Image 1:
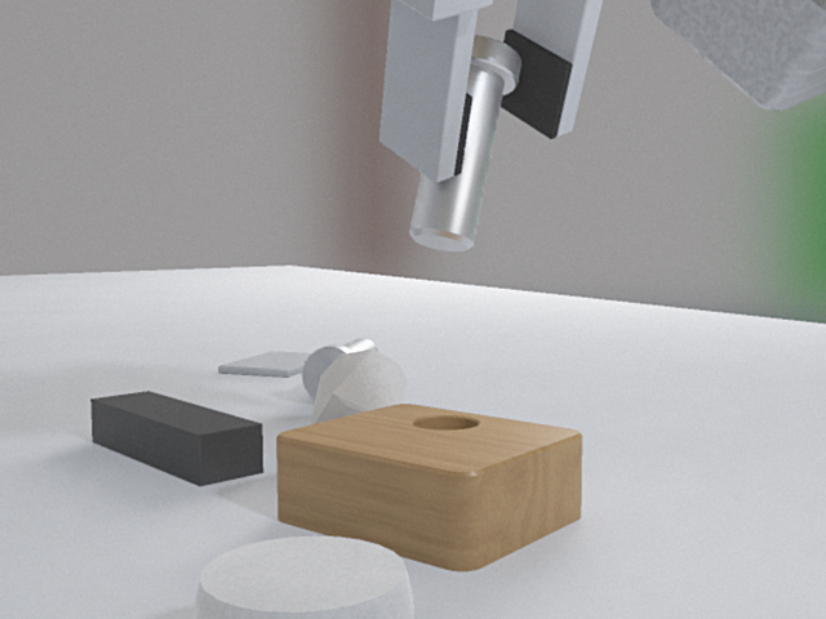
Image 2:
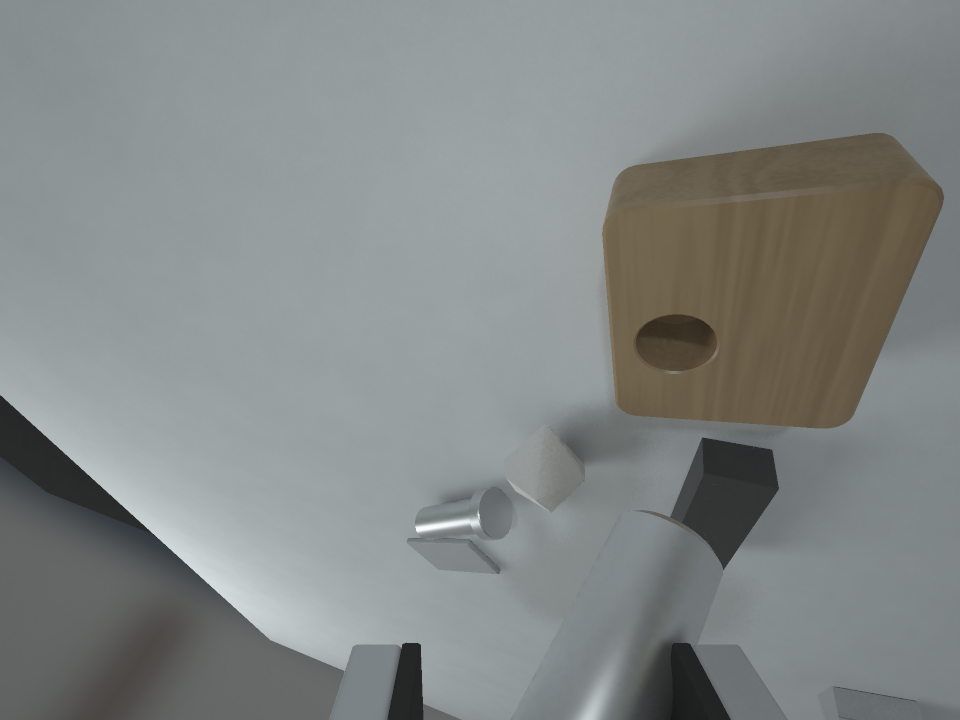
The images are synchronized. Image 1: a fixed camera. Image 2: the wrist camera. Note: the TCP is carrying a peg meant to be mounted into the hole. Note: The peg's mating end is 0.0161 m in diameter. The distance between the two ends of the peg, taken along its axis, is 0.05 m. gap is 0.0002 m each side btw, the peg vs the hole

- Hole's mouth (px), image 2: (675, 345)
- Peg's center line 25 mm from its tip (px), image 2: (596, 701)
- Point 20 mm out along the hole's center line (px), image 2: (674, 414)
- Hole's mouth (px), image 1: (445, 422)

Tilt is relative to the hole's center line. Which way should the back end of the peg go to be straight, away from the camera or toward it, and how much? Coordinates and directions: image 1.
Toward the camera, 16.1 degrees.

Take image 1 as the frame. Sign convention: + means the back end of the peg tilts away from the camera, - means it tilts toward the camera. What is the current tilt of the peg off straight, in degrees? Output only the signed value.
+16.1

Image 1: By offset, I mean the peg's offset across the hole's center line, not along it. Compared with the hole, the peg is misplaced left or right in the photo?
Left

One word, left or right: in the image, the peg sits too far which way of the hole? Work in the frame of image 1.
left
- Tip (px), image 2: (669, 539)

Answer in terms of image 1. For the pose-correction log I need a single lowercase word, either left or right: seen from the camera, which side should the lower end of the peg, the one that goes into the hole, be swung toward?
right

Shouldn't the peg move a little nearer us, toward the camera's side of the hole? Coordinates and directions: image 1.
Yes

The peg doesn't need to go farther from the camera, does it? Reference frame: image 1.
No, it doesn't.
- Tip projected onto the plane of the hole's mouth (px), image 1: (440, 421)
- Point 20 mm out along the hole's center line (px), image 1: (445, 342)
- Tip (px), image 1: (440, 243)
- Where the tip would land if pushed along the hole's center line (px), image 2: (673, 351)
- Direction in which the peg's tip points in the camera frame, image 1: [-0.19, 0.97, -0.17]
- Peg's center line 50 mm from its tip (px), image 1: (477, 55)
